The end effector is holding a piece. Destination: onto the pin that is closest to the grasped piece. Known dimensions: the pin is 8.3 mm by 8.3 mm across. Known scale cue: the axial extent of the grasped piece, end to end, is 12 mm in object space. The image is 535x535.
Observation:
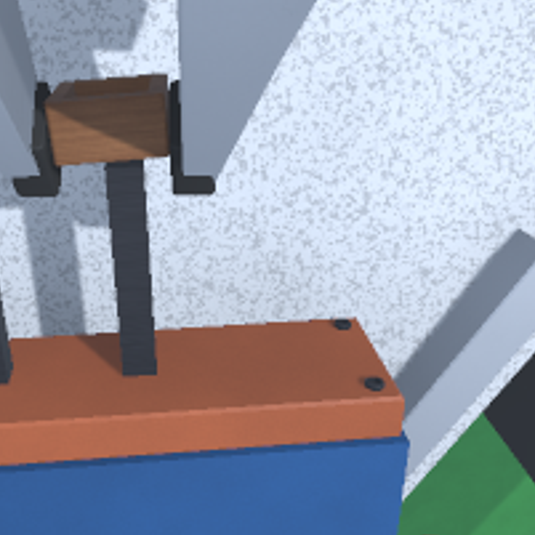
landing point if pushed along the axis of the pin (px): [118, 160]
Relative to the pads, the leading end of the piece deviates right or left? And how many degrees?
right, 4.5 degrees
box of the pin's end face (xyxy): [104, 155, 144, 168]
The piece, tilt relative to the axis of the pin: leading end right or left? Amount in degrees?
right, 3.1 degrees
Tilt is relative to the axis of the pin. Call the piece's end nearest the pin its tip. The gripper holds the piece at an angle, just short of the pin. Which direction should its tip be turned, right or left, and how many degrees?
Left, 3.1 degrees
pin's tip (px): [124, 161]
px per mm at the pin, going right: 4.7
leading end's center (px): [117, 147]
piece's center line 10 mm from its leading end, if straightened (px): [113, 98]
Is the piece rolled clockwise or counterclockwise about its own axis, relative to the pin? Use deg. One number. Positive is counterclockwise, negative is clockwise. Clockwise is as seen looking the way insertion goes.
-4.0
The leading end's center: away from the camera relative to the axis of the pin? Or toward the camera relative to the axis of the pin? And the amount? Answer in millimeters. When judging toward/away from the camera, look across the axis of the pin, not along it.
away, 1.1 mm
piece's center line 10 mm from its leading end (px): [110, 98]
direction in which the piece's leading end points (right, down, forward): [0.08, 0.87, 0.48]
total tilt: 3.1 degrees
